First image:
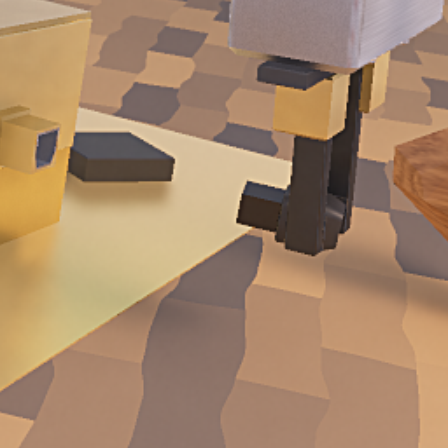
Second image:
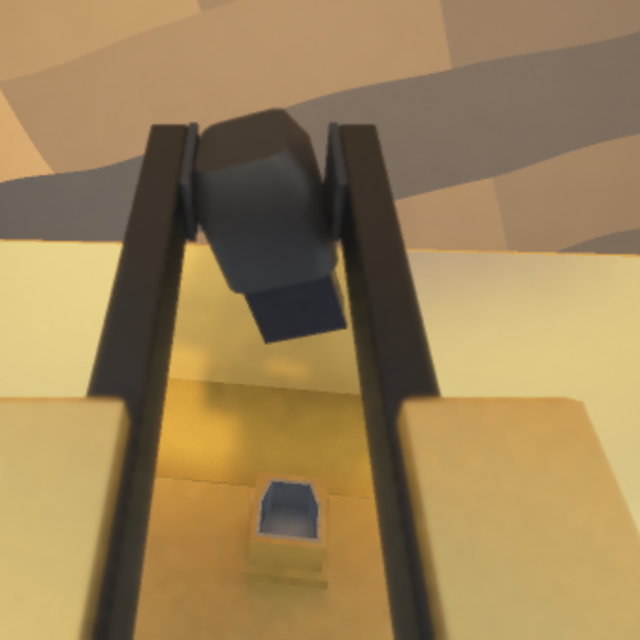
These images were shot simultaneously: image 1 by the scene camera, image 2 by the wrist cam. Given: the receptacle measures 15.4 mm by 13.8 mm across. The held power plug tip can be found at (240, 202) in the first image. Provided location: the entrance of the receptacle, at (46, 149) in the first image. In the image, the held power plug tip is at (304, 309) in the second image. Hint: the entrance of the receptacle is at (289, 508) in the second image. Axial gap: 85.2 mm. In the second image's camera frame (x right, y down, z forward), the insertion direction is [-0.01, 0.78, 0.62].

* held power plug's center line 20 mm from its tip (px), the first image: (294, 215)
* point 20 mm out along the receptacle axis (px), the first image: (89, 161)
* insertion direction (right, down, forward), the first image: [-0.82, -0.24, 0.53]
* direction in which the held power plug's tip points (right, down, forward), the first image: [-0.94, -0.22, 0.25]
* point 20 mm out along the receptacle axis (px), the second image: (292, 473)
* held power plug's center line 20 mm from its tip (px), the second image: (274, 226)
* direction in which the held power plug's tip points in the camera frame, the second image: [0.29, 0.79, 0.55]
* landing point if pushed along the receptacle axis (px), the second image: (289, 514)
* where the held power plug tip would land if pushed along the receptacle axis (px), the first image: (46, 145)
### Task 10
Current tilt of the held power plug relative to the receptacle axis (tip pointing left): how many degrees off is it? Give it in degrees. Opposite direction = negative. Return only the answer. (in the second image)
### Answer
-17.2
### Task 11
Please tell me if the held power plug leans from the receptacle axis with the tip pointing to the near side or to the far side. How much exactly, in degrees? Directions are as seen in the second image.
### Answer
1.8° to the near side
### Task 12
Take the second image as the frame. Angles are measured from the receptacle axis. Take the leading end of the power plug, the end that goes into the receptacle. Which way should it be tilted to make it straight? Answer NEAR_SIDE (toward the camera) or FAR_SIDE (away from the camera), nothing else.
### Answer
FAR_SIDE
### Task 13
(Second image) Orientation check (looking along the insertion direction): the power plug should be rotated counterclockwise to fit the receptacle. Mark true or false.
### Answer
False
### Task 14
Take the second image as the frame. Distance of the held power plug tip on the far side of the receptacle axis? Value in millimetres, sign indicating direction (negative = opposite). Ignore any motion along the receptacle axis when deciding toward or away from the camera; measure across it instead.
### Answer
-1.6
